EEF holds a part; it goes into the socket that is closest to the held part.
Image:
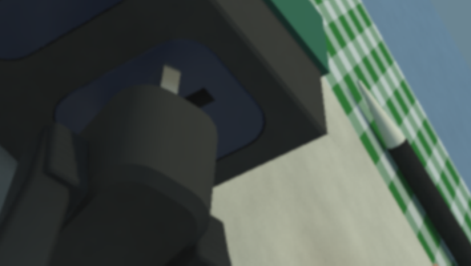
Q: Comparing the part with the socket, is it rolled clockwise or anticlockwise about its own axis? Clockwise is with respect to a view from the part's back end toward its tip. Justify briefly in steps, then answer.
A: Across its tip, its midline runs from [128, 98] to [143, 107]
Matched to the socket, that would run from [130, 96] to [141, 108]
So it's rolled about 19° anticlockwise
So: Anticlockwise

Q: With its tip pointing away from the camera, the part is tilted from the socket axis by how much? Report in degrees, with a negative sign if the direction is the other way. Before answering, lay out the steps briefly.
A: Tip at [136, 102]
30 mm back along its center line: [116, 202]
If it were straight, that would be at [123, 203]
The difference has a component of 0.8 px further from the camera
At about 3.68 px/mm, that's 0.8 / 3.68 = 0.2 mm
Its back end leans asin(0.2 / 30) = 0° that way
So: 0

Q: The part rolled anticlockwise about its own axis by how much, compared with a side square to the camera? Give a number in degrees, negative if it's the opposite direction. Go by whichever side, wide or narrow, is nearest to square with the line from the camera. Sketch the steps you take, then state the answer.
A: Across its tip, its midline runs from [128, 98] to [143, 107]
Square to the camera, that would run from [127, 100] to [145, 104]
So it's rolled about 25° clockwise
So: -25

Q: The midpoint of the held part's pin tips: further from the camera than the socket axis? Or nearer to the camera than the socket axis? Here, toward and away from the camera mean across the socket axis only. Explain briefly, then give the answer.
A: Tip at [136, 102], socket at [157, 120]
Gap along the axis ≈ 4.2 mm
Pushed straight in, it lands at [137, 90]
Its miss has a component of 27.4 px nearer to the camera
Scale that way ≈ 3.41 px/mm
Offset = 27.4 / 3.41 = 8.0 mm
So: Nearer

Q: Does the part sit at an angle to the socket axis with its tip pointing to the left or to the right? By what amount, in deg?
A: 3 deg right

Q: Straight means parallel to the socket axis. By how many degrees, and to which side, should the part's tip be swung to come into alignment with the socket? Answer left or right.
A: 3 degrees, left
